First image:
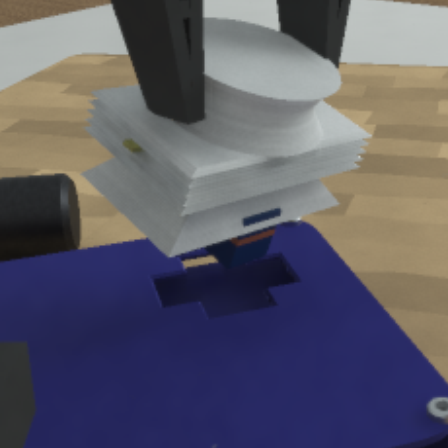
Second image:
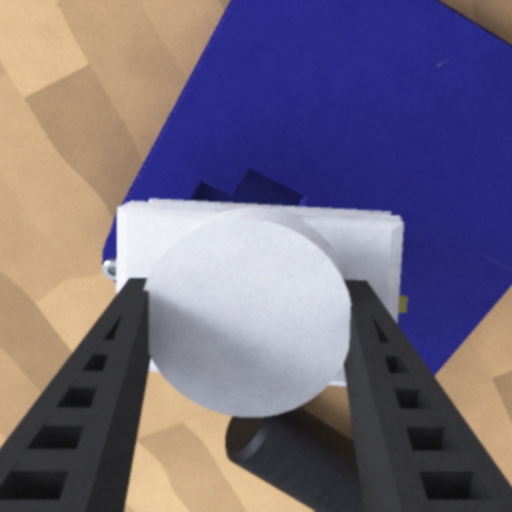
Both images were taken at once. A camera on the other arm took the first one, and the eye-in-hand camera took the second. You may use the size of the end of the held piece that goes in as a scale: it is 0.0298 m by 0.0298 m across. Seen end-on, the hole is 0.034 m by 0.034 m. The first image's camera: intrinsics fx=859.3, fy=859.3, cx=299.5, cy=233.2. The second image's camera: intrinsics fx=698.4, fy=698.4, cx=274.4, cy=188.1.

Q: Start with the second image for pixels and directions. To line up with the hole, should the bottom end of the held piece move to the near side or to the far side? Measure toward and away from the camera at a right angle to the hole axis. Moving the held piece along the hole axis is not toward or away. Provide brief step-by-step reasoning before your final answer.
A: The second image: tip at (270, 263), hole at (246, 234)
The first image: tip at (206, 228), hole at (224, 278)
Let g be the gap along the axis, d the offset away from the second image's camera, and s the offset to the right in the second image
s ≈ 6.1 mm
In the second image it looks 6.7 mm out along the axis: 0.5 g + 0.86 d - 0.03 s = 6.7
In the first image it looks 12.2 mm out along the axis: 0.88 g + 0.35 d - 0.31 s = 12.2
Solving: g = 16.7 mm, d = -1.7 mm
Answer: Far side
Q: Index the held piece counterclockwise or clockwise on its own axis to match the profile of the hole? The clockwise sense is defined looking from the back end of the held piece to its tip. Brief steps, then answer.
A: Across its tip, its midline runs from (212, 259) to (329, 266)
Matched to the hole, that would run from (220, 232) to (321, 293)
So it's rolled about 28° counterclockwise
Answer: Clockwise
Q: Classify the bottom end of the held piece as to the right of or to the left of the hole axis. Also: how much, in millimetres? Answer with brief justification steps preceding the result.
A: Tip at (270, 263), hole at (246, 234)
Gap along the axis ≈ 16.7 mm
Pushed straight in, it lands at (269, 228)
Its miss has a component of 23.1 px right
Scale that way ≈ 3.81 px/mm
Offset = 23.1 / 3.81 = 6.1 mm
Answer: Right, 6.1 mm
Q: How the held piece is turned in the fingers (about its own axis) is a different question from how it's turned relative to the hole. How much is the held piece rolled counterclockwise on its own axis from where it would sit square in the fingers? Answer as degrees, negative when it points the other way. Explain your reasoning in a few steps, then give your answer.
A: Across its tip, its midline runs from (212, 259) to (329, 266)
Square in the fingers, that would run from (212, 260) to (329, 265)
So it's rolled about 1° clockwise
Answer: -1
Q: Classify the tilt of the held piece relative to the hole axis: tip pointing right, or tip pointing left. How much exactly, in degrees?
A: Right, 7°
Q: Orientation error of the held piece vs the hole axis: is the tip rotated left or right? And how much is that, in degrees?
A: Right, 7°
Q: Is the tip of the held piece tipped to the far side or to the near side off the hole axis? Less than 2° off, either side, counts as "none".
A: Far side
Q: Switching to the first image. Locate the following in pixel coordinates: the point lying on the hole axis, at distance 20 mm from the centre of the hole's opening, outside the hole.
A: (218, 206)
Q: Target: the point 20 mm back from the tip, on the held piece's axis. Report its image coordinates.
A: (227, 158)
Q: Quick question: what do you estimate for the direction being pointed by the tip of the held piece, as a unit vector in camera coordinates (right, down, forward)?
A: [-0.30, 0.79, 0.53]
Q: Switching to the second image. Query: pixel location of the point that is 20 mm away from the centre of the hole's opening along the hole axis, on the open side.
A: (245, 277)
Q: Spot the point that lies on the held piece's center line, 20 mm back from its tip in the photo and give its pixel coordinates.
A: (261, 283)
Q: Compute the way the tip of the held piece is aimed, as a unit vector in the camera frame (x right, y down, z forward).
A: [0.09, -0.11, 0.99]
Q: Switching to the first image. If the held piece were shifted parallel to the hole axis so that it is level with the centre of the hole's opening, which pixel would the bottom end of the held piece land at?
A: (211, 290)
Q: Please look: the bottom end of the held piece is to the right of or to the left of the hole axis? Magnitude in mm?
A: Left, 3.4 mm
